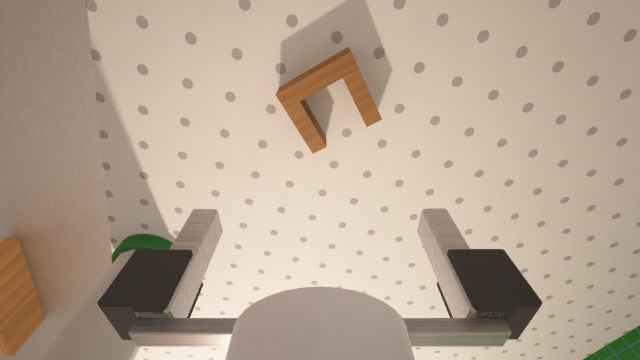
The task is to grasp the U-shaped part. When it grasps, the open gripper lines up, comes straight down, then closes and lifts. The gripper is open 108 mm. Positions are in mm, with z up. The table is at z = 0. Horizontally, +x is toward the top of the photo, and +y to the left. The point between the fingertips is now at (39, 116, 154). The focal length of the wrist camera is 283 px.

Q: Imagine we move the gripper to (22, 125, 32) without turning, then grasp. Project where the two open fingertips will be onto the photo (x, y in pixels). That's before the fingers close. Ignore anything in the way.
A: (253, 147) and (367, 147)

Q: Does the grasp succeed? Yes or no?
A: No

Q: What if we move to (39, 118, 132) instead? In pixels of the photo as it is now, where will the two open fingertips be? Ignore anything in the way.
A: (228, 196) and (404, 196)

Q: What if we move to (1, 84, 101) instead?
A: (291, 212) and (430, 212)
